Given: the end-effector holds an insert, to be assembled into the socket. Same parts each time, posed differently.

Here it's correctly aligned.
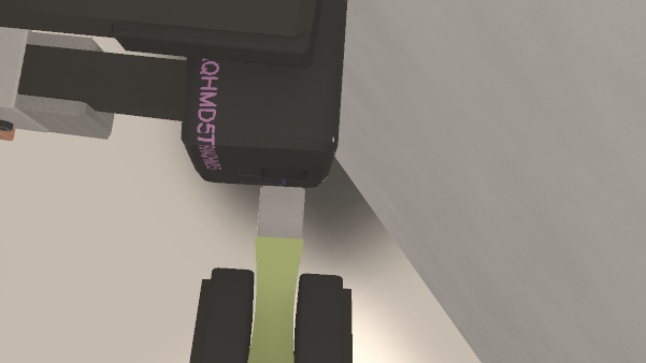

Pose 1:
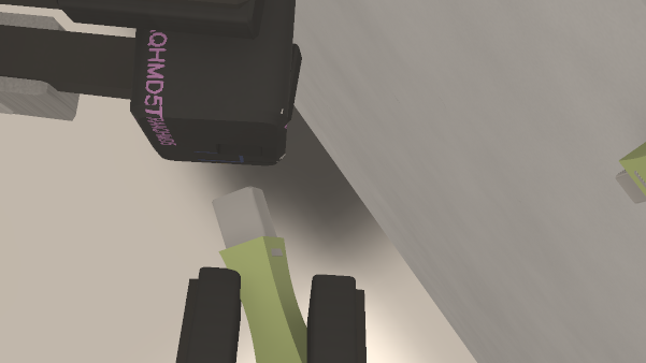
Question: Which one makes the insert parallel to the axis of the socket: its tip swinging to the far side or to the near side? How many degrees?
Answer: near side, 0.7 deg

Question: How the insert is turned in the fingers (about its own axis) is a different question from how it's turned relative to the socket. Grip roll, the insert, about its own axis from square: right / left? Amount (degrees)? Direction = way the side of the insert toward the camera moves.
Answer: left, 16.6 deg

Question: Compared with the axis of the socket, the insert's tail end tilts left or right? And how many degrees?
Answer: right, 21.1 deg

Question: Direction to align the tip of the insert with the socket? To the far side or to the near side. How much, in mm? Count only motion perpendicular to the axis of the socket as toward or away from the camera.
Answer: near side, 1 mm

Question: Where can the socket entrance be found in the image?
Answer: (239, 150)

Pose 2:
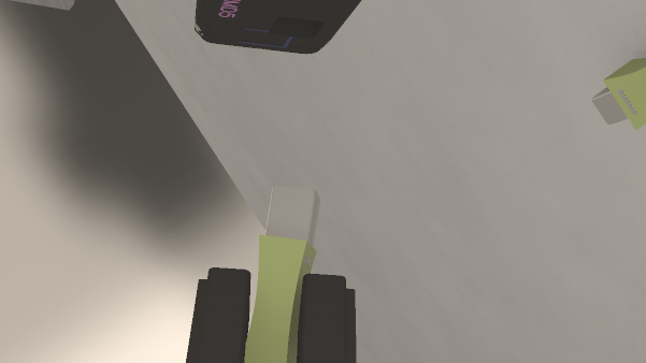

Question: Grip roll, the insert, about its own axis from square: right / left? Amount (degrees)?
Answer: left, 10.2 deg

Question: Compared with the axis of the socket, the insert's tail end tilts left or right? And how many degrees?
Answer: left, 5.0 deg

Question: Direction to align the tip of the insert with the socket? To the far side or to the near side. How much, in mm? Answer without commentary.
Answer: near side, 5 mm

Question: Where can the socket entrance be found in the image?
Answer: (295, 28)

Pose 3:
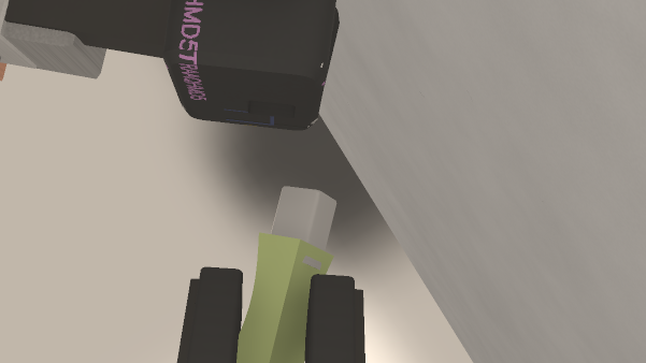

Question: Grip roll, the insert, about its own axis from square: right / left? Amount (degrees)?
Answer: left, 29.5 deg

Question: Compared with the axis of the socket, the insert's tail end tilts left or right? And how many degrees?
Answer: left, 6.5 deg

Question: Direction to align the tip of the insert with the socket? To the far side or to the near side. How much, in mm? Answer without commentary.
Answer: near side, 6 mm

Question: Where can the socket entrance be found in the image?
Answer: (271, 109)
